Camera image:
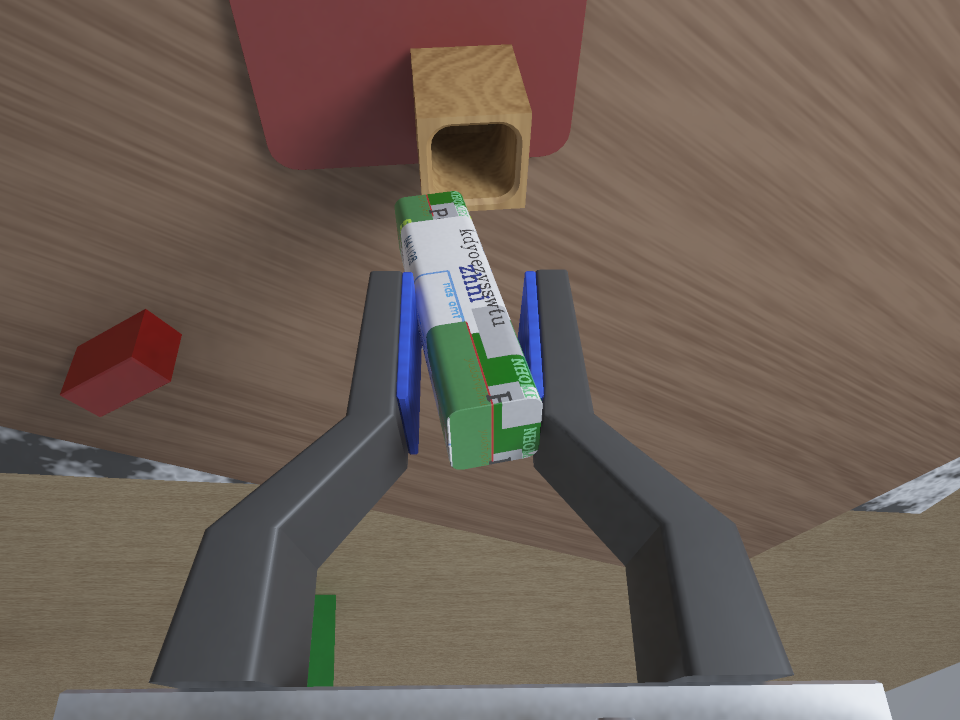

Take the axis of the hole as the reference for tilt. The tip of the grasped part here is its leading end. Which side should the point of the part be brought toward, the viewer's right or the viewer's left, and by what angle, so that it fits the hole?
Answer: The viewer's right, 7°

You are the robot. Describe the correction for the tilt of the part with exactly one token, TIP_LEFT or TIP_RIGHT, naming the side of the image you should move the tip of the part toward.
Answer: TIP_RIGHT

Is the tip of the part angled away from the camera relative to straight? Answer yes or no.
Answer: yes

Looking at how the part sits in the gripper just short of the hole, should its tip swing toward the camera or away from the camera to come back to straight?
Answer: Its tip should swing 5° toward the camera.

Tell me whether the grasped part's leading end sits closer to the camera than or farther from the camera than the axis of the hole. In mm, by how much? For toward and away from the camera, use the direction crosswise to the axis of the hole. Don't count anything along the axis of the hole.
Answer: 2 mm farther

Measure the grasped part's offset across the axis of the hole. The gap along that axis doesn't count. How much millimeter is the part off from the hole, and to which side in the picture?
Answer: 11 mm to the left

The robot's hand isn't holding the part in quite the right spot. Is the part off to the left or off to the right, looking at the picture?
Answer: It's off to the left.

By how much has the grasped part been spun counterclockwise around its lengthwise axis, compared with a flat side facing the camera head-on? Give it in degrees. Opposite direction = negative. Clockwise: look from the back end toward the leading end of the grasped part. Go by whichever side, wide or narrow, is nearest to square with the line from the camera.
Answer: -11

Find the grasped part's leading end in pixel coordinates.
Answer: (430, 223)

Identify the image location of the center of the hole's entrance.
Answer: (474, 166)

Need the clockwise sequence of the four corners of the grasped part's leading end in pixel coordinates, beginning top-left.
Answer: (393, 198), (462, 189), (464, 247), (400, 256)

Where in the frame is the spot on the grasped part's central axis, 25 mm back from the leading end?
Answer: (452, 295)

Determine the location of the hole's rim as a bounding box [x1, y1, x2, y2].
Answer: [430, 125, 518, 203]

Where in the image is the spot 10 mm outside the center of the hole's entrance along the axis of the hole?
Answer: (479, 192)

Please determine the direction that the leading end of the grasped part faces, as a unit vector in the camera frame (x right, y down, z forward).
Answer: [-0.21, -0.69, 0.69]

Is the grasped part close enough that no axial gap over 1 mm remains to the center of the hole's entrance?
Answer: no

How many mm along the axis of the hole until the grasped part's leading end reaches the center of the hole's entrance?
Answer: 16 mm

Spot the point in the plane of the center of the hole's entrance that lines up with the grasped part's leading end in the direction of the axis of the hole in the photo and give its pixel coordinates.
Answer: (426, 179)
